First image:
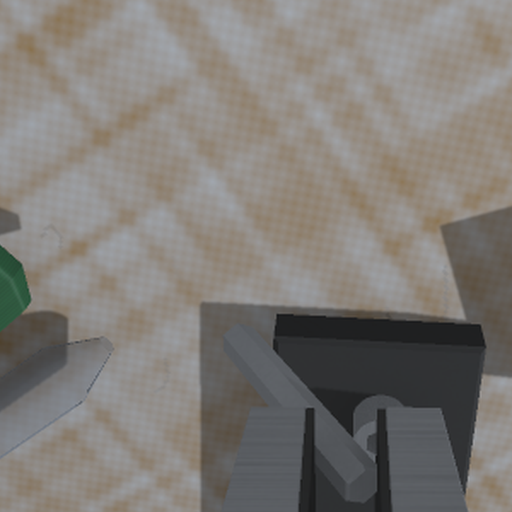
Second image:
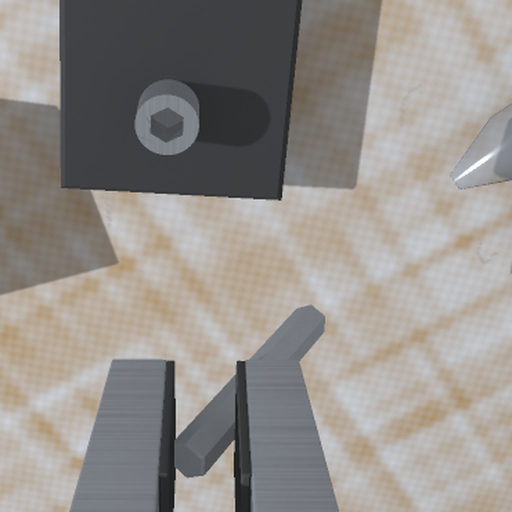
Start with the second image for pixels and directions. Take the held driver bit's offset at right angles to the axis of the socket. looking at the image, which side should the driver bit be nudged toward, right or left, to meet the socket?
left

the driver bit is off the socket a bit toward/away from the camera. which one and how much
away, 31 mm

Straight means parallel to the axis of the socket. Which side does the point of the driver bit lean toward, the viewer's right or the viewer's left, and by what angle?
The viewer's right, 29°

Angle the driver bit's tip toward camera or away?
toward

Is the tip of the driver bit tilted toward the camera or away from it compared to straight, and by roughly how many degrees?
Away from the camera, 3°

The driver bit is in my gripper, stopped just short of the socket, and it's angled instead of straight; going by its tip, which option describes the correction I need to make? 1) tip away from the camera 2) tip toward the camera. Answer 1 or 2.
2
